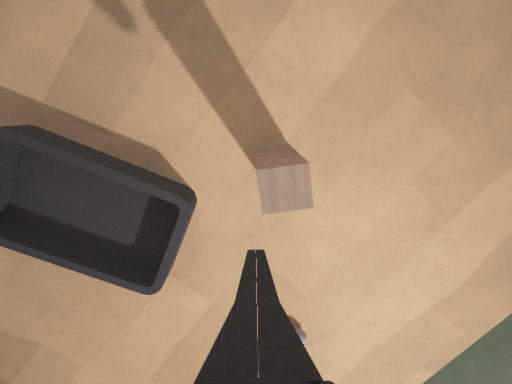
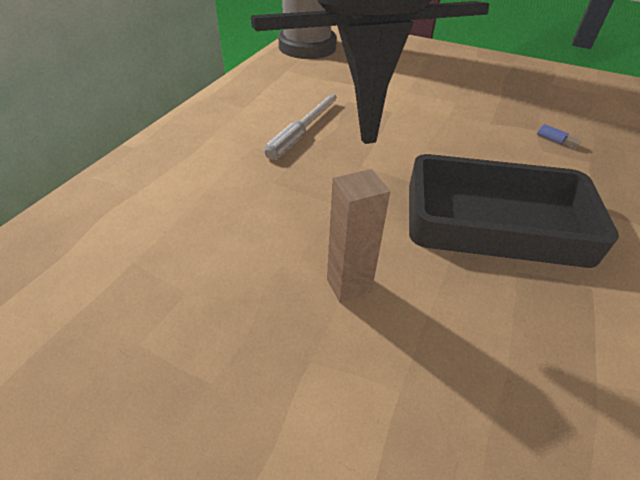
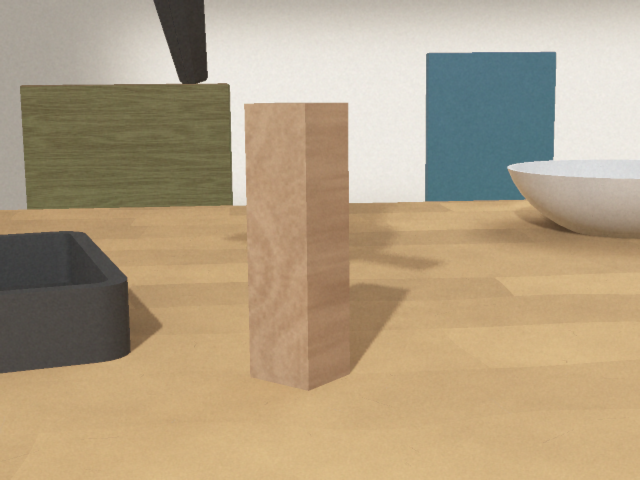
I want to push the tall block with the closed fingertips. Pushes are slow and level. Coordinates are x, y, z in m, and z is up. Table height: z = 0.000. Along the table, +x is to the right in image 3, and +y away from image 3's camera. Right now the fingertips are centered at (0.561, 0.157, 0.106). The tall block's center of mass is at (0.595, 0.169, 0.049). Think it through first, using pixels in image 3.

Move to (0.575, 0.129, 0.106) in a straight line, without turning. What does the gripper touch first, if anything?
Path of the gripper's tip: (194, 82) to (226, 81)
Height above the table: 0.106 m to 0.106 m
Nothing is in the way.
Answer: Nothing
